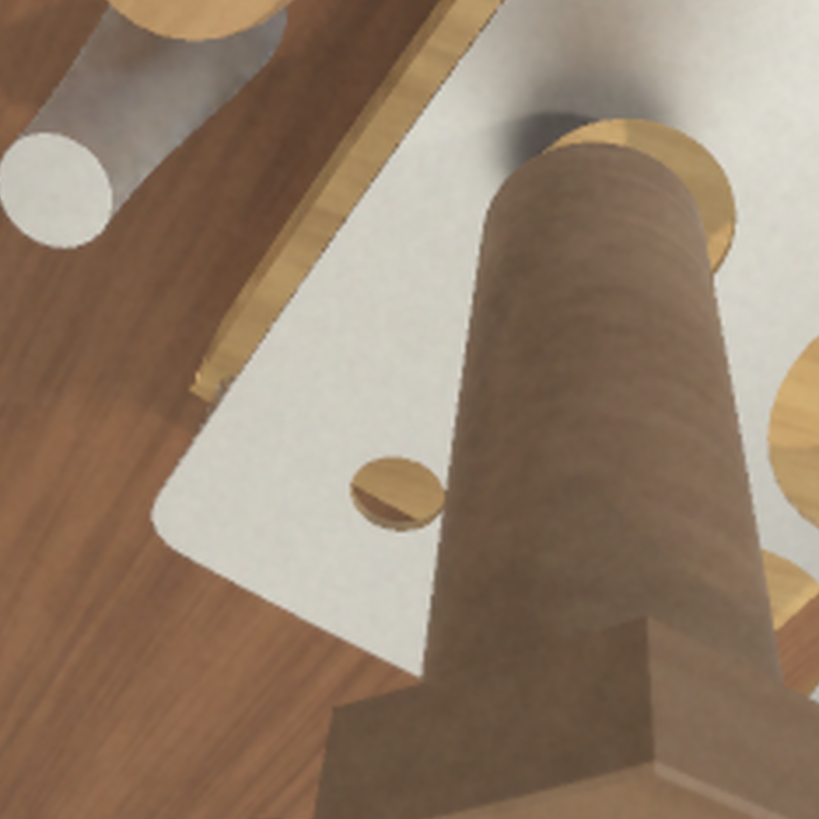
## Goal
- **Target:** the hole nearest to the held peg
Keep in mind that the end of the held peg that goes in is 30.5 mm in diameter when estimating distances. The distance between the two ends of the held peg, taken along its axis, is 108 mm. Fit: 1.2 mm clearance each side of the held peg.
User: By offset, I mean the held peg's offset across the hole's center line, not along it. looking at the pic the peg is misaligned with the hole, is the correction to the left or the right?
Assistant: to the right
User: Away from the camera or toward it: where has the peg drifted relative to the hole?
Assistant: Toward it
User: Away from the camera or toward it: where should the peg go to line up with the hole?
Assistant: Away from it
